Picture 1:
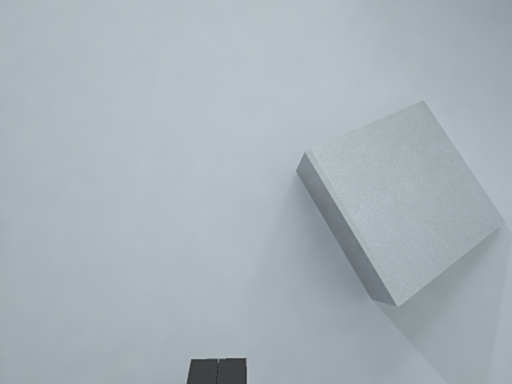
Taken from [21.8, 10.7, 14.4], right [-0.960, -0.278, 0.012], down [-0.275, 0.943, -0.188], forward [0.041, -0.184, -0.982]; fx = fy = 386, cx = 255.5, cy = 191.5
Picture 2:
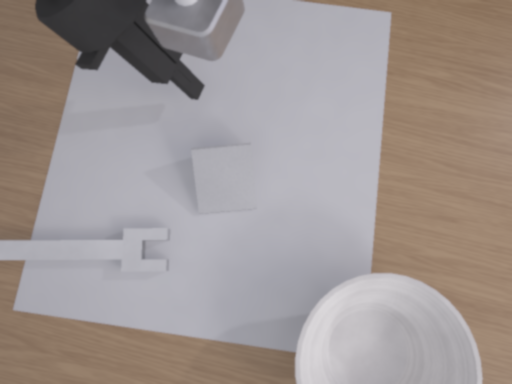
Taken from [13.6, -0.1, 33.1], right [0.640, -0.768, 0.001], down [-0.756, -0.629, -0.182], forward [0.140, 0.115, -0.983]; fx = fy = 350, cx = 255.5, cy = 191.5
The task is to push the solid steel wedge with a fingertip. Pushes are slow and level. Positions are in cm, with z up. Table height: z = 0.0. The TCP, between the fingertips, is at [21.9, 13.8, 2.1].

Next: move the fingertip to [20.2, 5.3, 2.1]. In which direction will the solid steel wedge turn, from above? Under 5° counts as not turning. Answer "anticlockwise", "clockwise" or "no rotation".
clockwise
